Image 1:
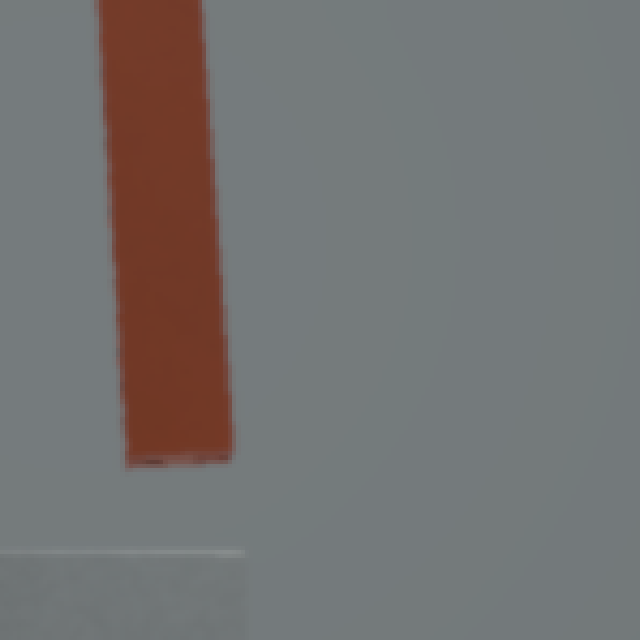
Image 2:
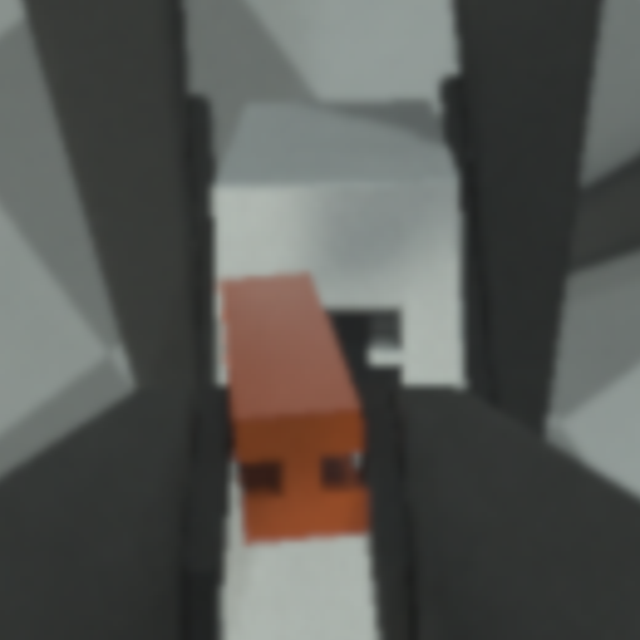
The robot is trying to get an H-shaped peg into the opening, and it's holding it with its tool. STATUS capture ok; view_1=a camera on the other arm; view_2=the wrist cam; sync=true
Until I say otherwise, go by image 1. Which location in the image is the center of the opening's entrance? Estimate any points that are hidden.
(82, 568)
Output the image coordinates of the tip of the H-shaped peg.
(179, 460)
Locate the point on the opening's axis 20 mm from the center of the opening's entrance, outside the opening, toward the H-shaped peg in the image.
(86, 283)
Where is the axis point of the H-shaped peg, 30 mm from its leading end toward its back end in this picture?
(150, 34)
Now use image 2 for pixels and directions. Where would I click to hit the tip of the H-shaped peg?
(267, 320)
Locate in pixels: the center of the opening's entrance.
(354, 358)
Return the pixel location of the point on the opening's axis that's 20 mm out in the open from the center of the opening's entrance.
(355, 416)
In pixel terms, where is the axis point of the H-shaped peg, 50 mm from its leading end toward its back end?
(299, 467)
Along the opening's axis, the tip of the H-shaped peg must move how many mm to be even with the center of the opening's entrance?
6.9 mm
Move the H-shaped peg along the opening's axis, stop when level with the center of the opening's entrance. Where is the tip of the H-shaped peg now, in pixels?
(270, 304)
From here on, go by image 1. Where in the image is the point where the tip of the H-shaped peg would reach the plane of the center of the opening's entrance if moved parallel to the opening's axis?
(178, 563)
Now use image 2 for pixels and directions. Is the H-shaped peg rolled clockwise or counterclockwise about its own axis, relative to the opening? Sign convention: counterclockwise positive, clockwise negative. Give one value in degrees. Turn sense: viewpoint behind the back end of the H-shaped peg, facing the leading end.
3
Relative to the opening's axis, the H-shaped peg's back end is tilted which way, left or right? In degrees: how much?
right, 4 deg
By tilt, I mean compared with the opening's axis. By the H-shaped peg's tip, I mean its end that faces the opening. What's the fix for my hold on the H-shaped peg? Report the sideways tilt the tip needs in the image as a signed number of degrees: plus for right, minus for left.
4°
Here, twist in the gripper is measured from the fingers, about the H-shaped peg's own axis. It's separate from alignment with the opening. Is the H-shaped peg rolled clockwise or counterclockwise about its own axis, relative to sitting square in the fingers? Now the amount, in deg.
counterclockwise, 3 deg
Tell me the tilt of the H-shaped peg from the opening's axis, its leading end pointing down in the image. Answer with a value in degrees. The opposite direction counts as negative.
1
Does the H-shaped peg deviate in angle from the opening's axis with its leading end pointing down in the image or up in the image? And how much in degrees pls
down, 1 deg
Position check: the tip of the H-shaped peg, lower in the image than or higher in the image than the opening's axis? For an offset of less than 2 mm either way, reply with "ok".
higher
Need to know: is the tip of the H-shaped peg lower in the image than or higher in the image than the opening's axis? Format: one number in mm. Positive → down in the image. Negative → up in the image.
-4.3
